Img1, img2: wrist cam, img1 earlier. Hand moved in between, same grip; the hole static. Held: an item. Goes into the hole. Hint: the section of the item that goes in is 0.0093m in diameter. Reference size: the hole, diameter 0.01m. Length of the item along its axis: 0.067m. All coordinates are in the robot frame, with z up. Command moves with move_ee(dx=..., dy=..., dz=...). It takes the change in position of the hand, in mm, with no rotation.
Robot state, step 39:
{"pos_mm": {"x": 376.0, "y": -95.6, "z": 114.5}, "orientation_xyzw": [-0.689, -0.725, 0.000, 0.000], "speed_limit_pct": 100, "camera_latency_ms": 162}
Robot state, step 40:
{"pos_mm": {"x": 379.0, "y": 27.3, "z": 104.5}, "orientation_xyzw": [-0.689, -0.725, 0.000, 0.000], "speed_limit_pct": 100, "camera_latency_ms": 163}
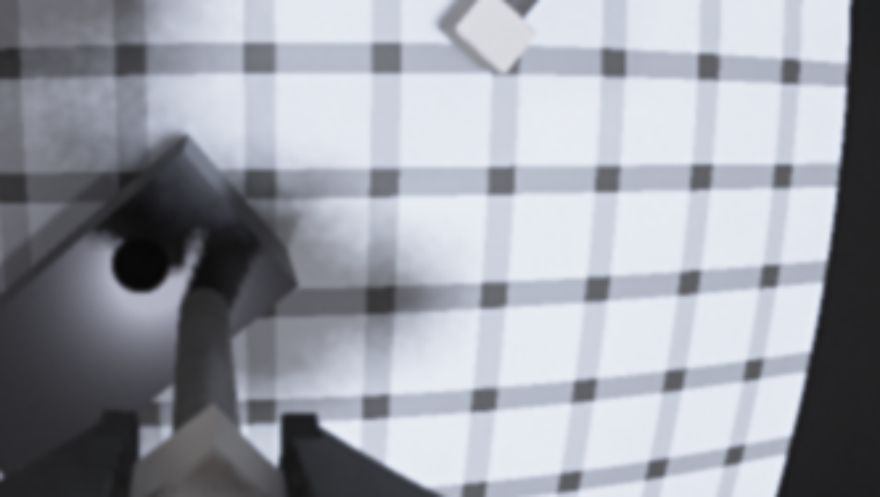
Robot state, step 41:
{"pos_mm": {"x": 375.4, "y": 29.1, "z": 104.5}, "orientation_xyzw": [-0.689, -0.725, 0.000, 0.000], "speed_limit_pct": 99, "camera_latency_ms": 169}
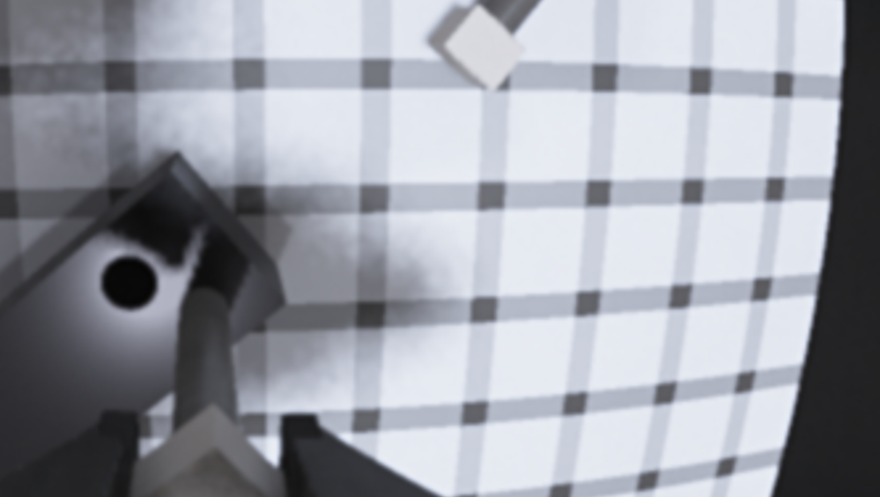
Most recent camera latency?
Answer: 169 ms

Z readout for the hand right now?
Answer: 104.5 mm

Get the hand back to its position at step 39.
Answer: move_ee(dx=0.6, dy=-124.7, dz=10.0)
